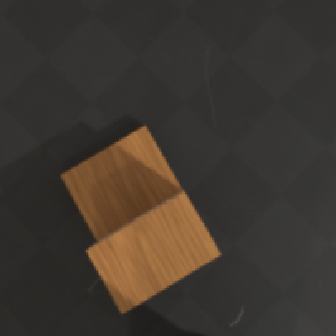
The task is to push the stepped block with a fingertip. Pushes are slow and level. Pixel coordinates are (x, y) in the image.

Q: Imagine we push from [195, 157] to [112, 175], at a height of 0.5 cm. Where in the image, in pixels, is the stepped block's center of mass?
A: [148, 233]

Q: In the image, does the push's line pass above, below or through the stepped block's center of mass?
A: Above it

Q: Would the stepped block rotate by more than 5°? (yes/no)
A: yes
